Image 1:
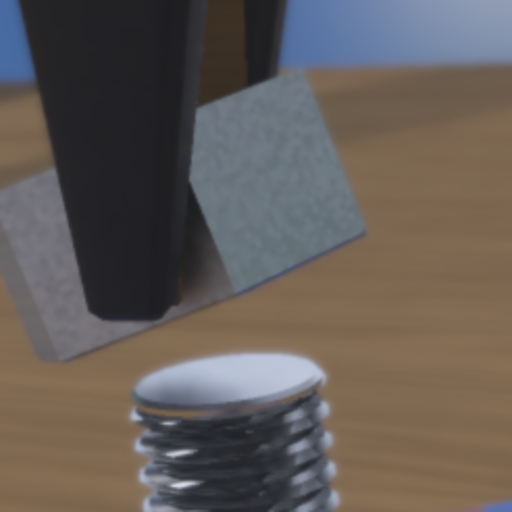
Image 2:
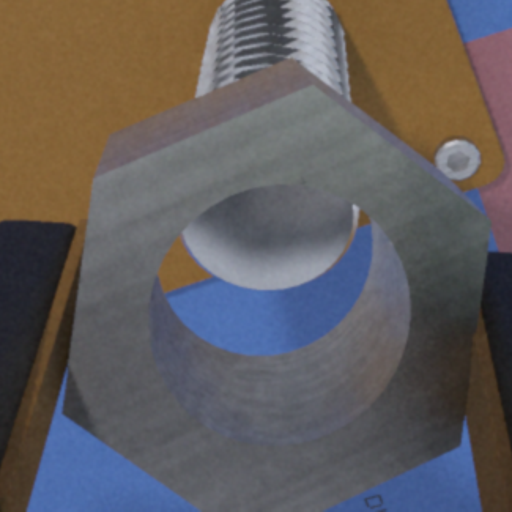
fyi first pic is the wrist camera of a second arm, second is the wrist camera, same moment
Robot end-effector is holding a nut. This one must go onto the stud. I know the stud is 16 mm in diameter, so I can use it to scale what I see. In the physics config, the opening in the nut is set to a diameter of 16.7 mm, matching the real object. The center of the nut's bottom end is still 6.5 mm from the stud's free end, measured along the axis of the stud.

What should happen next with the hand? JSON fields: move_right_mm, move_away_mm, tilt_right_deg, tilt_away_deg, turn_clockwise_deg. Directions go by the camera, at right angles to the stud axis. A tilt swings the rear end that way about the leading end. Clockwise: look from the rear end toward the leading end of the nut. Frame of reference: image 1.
{"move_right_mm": 1.3, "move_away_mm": -0.3, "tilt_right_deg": 15, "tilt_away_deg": -9, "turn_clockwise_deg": 0}
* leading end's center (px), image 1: (199, 299)
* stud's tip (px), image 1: (225, 378)
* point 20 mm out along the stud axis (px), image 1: (194, 127)
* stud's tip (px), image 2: (266, 216)
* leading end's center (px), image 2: (265, 247)
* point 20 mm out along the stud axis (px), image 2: (256, 388)
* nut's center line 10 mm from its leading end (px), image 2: (276, 294)
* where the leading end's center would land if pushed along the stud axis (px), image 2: (267, 201)
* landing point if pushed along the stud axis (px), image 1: (209, 379)
